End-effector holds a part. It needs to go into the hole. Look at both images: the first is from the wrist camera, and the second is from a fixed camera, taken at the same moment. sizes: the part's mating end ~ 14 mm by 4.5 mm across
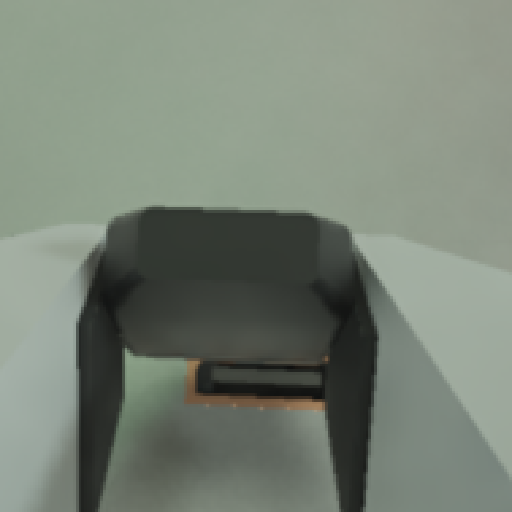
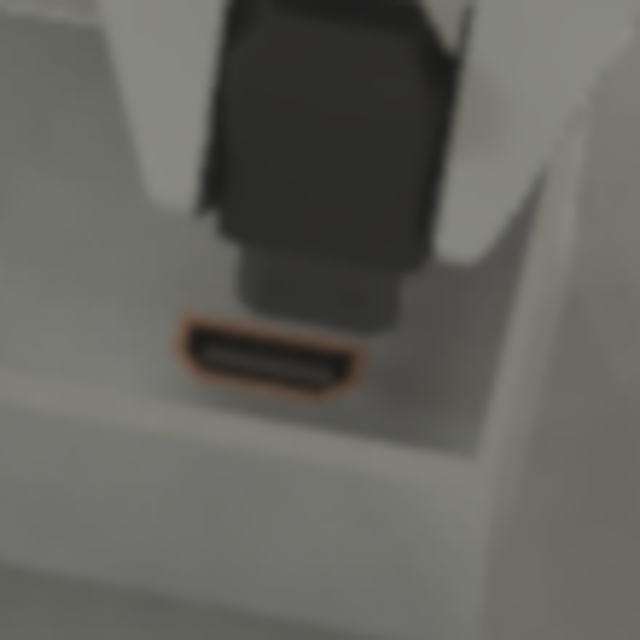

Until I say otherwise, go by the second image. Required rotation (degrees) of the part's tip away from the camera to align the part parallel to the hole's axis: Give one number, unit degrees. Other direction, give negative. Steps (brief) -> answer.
Tip at (317, 310)
30 mm back along its center line: (342, 41)
If it were straight, that would be at (328, 82)
The difference has a component of 43.9 px farther from the camera
At about 9.69 px/mm, that's 43.9 / 9.69 = 4.5 mm
Its tail end leans asin(4.5 / 30) = 9° that way, so its tip points closer to the camera
So: +9
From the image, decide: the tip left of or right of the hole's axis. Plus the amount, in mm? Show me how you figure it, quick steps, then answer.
Tip at (317, 310), hole at (266, 360)
Gap along the axis ≈ 8.9 mm
Pushed straight in, it lands at (314, 373)
Its miss has a component of 47.8 px right
Scale that way ≈ 11.77 px/mm
Offset = 47.8 / 11.77 = 4.1 mm
So: Right, 4.1 mm
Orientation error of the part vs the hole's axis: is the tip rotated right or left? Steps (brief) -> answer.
Tip at (317, 310)
30 mm back along its center line: (342, 41)
If it were straight, that would be at (328, 82)
The difference has a component of 13.1 px right
At about 12.63 px/mm, that's 13.1 / 12.63 = 1.0 mm
Its tail end leans asin(1.0 / 30) = 2° that way, so its tip points left
So: Left
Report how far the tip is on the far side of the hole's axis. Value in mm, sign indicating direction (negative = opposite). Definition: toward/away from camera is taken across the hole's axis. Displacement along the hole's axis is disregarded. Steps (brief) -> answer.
The second image: tip at (317, 310), hole at (266, 360)
The first image: tip at (227, 339), hole at (266, 374)
Let g be the gap along the axis, d the offset away from the second image's camera, and s the offset to the right in the second image
s ≈ 4.1 mm
In the second image it looks 4.3 mm out along the axis: 0.6 g + 0.8 d - 0.01 s = 4.3
In the first image it looks 2.6 mm out along the axis: 0.3 g - 0.91 d - 0.29 s = 2.6
Solving: g = 8.9 mm, d = -1.2 mm
So: -1.2
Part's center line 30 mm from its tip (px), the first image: (227, 260)
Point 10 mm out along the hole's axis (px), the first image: (271, 342)
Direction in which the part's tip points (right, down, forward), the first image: [0.05, 0.33, 0.94]
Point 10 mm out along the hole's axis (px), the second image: (269, 289)
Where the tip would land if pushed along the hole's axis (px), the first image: (225, 367)
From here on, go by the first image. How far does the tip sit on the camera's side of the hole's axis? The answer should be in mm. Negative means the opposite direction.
-0.2
